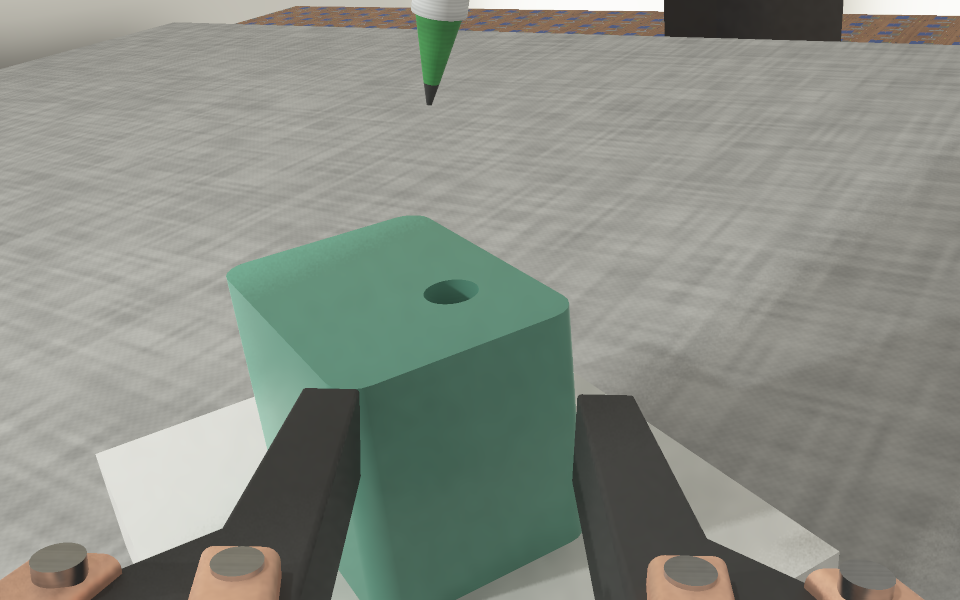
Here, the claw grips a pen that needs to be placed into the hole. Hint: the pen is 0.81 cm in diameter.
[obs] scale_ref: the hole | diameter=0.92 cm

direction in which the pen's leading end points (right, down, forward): [-0.13, 0.85, 0.51]
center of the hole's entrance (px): (451,291)
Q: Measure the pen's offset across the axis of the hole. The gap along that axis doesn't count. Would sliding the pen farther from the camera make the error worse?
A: Yes
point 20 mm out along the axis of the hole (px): (436,175)
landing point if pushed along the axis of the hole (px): (451,289)
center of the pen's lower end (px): (429,104)
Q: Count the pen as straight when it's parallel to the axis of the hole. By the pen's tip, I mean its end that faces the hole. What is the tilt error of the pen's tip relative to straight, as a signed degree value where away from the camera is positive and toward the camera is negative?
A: +6°
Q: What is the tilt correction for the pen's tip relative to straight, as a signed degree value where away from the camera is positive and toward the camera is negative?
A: -6°
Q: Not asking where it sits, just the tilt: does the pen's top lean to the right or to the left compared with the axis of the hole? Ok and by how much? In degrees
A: right, 13°
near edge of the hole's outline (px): (452,303)
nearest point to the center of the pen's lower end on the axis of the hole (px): (428,106)
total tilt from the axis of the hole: 14°
